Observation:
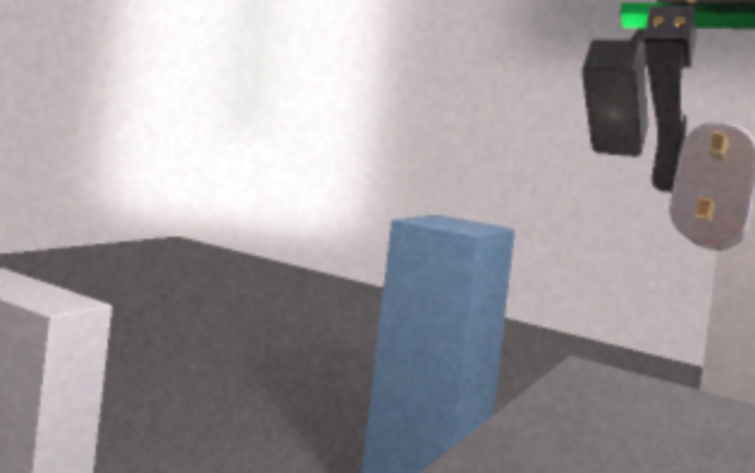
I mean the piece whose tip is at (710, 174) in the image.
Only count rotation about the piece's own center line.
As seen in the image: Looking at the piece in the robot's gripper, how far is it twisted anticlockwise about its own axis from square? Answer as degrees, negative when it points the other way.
-5

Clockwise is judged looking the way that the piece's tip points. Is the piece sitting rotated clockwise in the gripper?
no

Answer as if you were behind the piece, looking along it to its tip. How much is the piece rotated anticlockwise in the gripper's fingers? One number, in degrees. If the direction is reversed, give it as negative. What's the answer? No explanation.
5

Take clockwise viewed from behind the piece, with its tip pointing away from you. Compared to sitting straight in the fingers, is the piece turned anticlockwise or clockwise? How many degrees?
anticlockwise, 5°
